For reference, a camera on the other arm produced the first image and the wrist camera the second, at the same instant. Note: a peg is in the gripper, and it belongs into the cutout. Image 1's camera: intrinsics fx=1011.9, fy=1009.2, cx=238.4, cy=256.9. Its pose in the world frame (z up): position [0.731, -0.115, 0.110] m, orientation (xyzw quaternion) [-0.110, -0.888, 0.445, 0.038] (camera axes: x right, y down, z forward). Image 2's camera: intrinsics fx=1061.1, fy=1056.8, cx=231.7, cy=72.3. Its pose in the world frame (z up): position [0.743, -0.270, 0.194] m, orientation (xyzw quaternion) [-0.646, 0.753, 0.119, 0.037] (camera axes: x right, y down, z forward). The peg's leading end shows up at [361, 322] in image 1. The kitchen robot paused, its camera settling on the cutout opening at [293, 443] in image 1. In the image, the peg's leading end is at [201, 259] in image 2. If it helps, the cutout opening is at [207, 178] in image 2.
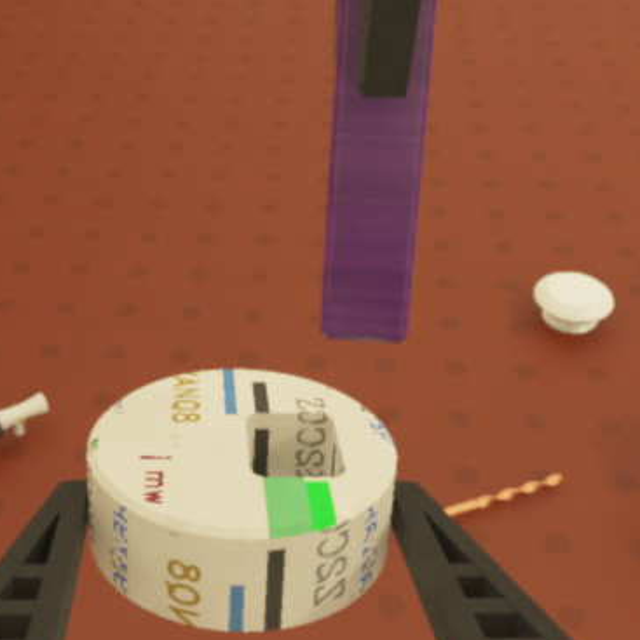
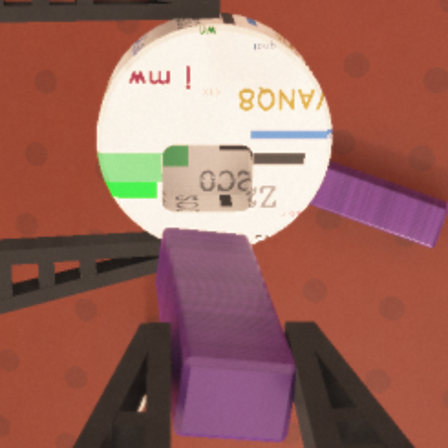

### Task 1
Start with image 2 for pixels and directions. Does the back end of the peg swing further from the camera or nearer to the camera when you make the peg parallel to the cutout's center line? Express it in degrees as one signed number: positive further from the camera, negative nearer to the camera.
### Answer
0

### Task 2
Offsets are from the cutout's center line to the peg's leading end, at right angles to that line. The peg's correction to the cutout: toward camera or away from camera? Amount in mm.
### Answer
Toward camera, 8.2 mm.

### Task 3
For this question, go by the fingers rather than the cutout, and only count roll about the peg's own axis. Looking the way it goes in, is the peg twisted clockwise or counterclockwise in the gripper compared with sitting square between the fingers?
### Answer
It's twisted clockwise in the gripper.

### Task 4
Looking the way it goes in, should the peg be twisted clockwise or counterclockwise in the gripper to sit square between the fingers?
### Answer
It should be twisted counterclockwise in the gripper.

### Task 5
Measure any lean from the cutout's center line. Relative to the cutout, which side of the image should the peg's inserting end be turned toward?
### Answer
Right

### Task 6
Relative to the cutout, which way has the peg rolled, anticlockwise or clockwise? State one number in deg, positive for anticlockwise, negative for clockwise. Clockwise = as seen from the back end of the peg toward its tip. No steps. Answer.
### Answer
-7
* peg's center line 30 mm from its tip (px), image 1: [377, 110]
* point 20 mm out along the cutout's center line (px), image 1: [300, 322]
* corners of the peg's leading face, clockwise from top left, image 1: [327, 304], [393, 307], [399, 343], [326, 339]
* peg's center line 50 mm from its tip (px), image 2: [236, 403]
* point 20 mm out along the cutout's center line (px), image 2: [211, 213]
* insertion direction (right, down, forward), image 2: [-0.06, -0.21, 0.98]
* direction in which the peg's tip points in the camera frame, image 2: [-0.12, -0.21, 0.97]
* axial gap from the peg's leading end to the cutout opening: 20.8 mm
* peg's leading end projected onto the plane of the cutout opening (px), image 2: [198, 218]
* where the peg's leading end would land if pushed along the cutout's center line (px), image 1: [350, 449]
